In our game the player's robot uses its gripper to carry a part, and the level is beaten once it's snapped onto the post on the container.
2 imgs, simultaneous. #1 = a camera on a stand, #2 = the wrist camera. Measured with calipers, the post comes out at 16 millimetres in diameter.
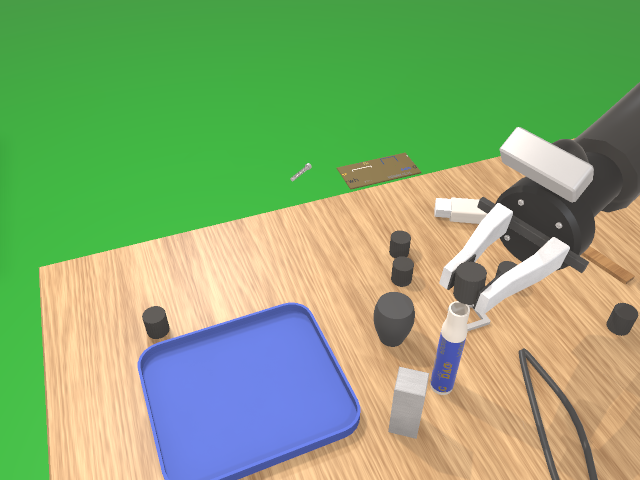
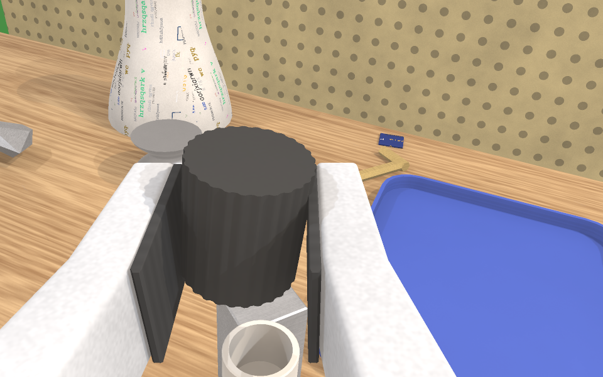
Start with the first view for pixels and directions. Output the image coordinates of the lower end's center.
[468, 294]
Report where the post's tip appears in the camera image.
[459, 308]
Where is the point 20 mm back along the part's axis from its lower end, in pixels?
[470, 274]
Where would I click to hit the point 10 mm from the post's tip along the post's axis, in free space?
[461, 300]
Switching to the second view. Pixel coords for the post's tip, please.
[261, 348]
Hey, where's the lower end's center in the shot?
[239, 264]
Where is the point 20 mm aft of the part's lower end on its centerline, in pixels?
[249, 173]
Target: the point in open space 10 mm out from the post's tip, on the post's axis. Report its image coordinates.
[262, 314]
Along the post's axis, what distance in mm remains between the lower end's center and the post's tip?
21 mm
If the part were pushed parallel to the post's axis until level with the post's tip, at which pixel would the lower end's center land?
[238, 340]
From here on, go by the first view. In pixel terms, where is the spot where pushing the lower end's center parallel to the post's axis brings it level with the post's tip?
[463, 313]
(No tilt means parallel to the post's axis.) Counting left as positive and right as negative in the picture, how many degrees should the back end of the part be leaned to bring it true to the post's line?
-4°
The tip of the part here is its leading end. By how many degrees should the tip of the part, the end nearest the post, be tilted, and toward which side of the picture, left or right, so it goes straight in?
4° to the left
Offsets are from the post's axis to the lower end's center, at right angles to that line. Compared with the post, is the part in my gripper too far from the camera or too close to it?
It's too close to the camera.
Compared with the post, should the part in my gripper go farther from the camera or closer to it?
It should go farther from the camera.
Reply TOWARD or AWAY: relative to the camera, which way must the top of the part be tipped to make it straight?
TOWARD
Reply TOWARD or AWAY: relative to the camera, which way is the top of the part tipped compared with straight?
AWAY
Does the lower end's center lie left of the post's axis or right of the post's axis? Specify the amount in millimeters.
right, 4 mm
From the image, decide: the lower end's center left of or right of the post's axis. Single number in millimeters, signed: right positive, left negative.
4
